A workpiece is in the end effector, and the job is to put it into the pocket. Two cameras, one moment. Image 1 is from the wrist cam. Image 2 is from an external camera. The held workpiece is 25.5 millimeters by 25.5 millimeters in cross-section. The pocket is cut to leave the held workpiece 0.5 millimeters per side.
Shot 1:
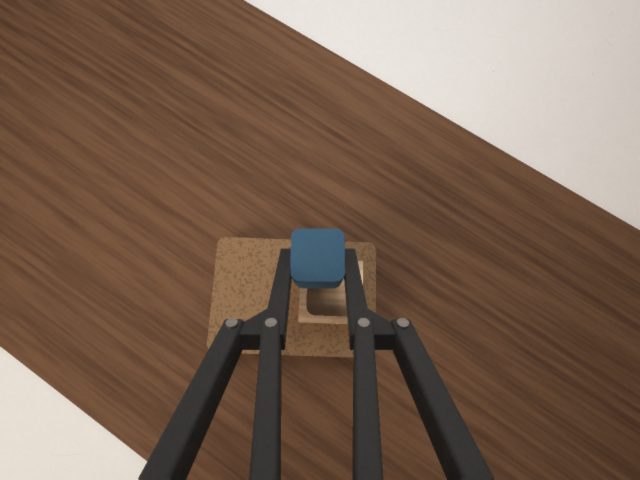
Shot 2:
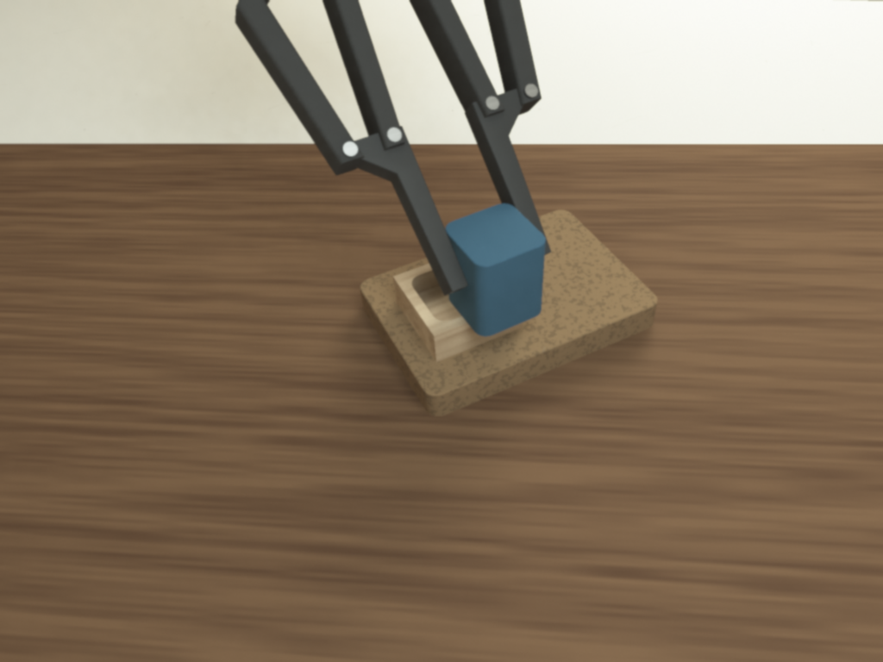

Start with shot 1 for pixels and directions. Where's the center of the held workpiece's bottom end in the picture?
[318, 265]
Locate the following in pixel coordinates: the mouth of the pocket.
[331, 291]
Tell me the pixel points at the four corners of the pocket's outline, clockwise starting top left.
[308, 265], [356, 267], [355, 316], [305, 315]
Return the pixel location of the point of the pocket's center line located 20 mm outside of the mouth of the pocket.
[333, 287]
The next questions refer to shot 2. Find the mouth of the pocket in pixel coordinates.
[456, 288]
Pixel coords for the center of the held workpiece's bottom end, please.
[494, 303]
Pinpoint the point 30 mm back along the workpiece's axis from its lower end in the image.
[494, 235]
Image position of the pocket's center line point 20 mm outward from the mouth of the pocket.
[453, 244]
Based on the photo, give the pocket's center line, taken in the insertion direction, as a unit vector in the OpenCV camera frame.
[0.06, 0.70, 0.72]
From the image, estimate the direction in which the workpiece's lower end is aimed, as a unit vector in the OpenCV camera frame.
[0.05, 0.70, 0.71]
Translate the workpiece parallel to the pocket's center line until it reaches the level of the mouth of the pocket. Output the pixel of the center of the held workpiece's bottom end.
[494, 304]
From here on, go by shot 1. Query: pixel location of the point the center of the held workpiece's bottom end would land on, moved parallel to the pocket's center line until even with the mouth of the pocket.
[318, 265]
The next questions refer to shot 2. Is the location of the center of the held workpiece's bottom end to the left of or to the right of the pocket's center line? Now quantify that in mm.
Right, 13.0 mm
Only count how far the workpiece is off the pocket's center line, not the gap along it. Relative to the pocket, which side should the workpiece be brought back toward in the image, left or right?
Left
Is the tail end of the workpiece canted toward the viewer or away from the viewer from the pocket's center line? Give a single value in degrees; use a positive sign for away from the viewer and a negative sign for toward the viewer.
0
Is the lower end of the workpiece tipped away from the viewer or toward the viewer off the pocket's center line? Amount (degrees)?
0°
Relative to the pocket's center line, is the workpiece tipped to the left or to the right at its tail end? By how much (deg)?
Right, 1°
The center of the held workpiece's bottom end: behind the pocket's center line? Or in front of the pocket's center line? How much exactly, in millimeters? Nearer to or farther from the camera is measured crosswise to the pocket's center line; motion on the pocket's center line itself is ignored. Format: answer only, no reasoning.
In front, 9.0 mm
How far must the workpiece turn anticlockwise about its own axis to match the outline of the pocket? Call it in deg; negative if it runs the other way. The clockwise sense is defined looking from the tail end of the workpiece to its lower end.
-2
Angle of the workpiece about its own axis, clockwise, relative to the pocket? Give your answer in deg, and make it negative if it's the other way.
-2
